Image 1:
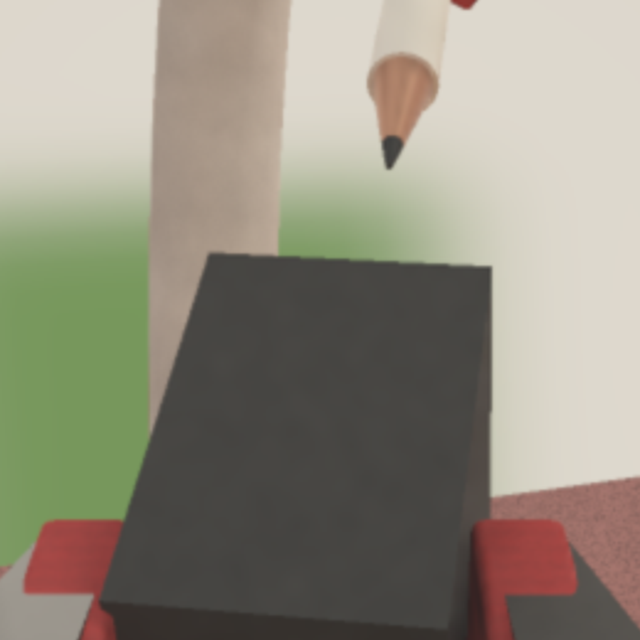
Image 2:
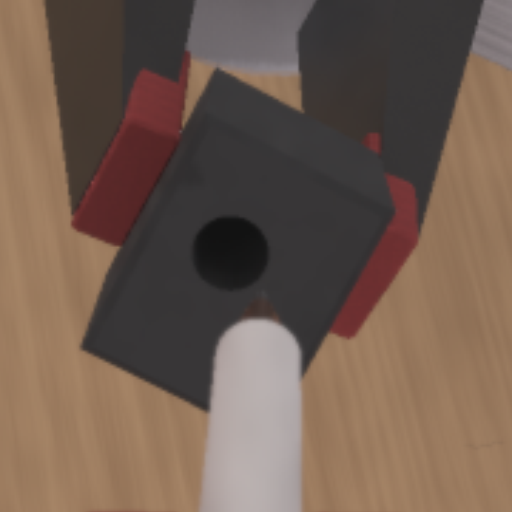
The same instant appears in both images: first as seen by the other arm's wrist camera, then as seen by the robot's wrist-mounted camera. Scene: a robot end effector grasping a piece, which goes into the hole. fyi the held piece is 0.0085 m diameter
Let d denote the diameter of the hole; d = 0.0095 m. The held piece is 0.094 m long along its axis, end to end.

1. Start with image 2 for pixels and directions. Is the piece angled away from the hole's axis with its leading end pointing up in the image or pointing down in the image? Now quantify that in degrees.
up, 6°
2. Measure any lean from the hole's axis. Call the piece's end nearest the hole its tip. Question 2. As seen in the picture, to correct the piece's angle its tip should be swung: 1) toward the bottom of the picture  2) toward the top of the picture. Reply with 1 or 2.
1
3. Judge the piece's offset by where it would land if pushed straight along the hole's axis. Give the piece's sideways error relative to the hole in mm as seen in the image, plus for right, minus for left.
+4 mm
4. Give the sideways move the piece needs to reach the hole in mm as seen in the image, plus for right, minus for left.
-4 mm
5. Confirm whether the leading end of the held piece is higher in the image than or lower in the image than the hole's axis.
higher
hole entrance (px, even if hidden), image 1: (383, 361)
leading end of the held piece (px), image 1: (389, 166)
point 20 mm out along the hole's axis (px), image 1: (406, 232)
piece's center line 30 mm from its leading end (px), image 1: (410, 39)
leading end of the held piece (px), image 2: (261, 294)
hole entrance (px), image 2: (230, 253)
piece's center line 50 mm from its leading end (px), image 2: (251, 501)
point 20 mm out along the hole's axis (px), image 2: (226, 293)
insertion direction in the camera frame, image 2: [-0.02, -0.26, 0.97]
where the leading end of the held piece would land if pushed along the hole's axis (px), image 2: (262, 239)
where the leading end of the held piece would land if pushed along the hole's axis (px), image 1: (354, 334)
